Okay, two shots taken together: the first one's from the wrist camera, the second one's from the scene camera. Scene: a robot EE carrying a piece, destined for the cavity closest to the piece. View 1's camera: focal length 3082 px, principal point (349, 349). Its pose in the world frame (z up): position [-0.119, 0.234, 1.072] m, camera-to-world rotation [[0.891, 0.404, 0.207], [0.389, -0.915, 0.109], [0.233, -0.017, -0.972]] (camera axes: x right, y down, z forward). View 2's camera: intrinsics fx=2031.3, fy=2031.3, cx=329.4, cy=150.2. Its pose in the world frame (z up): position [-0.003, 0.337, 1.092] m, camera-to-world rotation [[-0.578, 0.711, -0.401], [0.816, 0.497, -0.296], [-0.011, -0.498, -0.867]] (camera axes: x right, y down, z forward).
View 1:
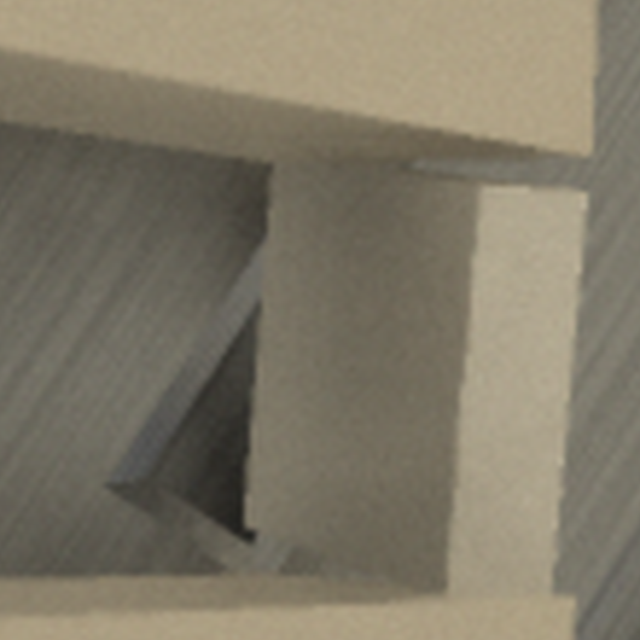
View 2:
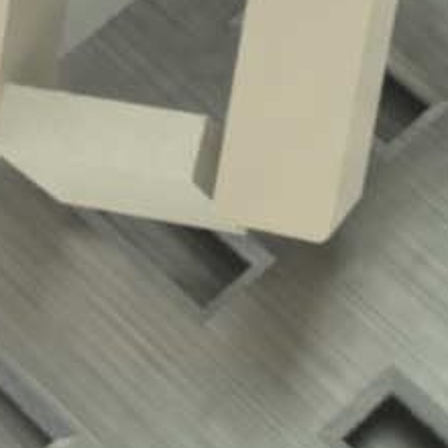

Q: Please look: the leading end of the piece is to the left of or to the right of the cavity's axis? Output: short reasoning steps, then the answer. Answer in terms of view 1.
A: Leading end at (308, 344), cavity at (303, 353)
Gap along the axis ≈ 5.5 mm
Pushed straight in, it lands at (288, 345)
Its miss has a component of 14.6 px left
Scale that way ≈ 15.47 px/mm
Offset = 14.6 / 15.47 = 0.9 mm
Final answer: Left
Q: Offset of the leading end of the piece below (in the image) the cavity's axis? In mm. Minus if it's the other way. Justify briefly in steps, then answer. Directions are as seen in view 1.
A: Leading end at (308, 344), cavity at (303, 353)
Gap along the axis ≈ 5.5 mm
Pushed straight in, it lands at (288, 345)
Its miss has a component of 8.0 px toward the top of the picture
Scale that way ≈ 15.84 px/mm
Offset = 8.0 / 15.84 = 0.5 mm
Final answer: -0.5
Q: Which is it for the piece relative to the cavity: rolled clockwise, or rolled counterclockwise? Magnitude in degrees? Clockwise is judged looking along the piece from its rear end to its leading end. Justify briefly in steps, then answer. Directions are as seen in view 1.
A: Across its leading end, its midline runs from (292, 526) to (323, 160)
Matched to the cavity, that would run from (210, 500) to (403, 191)
So it's rolled about 31° counterclockwise
Final answer: 31 degrees counterclockwise
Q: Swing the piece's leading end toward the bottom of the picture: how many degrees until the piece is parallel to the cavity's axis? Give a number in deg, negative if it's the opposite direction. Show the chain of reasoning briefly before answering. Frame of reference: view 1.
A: Leading end at (308, 344)
20 mm back along its center line: (476, 385)
If it were straight, that would be at (388, 337)
The difference has a component of 47.4 px toward the bottom of the picture
At about 18.05 px/mm, that's 47.4 / 18.05 = 2.6 mm
Its rear end leans asin(2.6 / 20) = 7° that way, so its leading end points toward the top of the picture
Final answer: 7
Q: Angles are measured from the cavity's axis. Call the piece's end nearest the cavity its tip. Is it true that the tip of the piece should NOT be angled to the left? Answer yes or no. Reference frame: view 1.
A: yes
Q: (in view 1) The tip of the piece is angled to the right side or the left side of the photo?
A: It is angled to the left side.
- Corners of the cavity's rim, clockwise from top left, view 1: (351, 162), (454, 234), (255, 547), (148, 476)
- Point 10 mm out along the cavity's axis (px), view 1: (339, 351)
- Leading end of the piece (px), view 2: (159, 189)
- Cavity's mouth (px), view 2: (157, 218)
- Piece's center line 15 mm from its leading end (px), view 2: (121, 154)
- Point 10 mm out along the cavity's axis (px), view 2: (149, 176)
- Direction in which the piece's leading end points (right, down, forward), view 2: [0.19, 0.27, 0.94]
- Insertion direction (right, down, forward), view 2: [0.01, 0.50, 0.87]
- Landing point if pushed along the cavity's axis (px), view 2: (163, 212)
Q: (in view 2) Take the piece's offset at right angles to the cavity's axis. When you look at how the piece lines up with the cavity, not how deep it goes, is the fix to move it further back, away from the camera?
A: No
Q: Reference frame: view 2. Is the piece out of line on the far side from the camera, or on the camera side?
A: On the far side from the camera, 0.7 mm.
